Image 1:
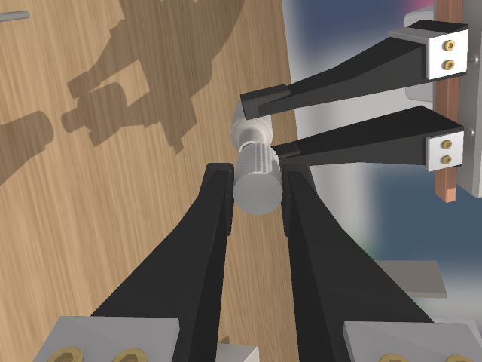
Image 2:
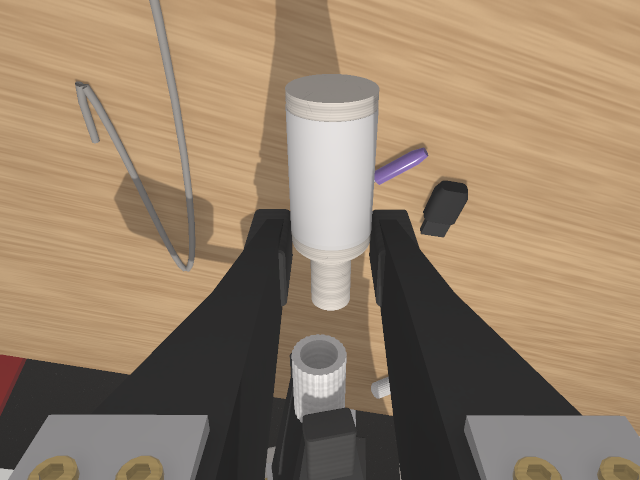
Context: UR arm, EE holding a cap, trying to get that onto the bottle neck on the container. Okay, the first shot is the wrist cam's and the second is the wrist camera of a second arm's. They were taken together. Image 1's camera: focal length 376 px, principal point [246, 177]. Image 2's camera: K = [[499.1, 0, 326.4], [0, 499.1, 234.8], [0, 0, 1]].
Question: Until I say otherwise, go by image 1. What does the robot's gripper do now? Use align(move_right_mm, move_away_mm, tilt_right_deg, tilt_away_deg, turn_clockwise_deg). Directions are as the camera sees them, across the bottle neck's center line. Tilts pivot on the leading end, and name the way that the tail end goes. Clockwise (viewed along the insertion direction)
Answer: align(-2.8, 4.1, 0, 0, 0)
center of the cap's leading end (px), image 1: [257, 162]
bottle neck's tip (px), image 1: [250, 152]
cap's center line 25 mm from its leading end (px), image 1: [257, 193]
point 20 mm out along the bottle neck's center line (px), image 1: [250, 172]
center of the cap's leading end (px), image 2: [319, 353]
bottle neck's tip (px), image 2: [330, 297]
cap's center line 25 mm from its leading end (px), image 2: [319, 406]
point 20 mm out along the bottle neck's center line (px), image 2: [330, 346]
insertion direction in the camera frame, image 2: [0.00, -0.83, -0.56]
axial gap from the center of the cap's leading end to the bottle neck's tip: 19.4 mm
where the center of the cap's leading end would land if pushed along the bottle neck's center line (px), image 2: [318, 306]
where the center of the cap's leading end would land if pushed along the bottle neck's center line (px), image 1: [257, 144]
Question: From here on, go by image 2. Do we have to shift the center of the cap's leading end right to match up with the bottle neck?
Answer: yes
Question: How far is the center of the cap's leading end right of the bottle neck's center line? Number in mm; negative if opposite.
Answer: -3.5
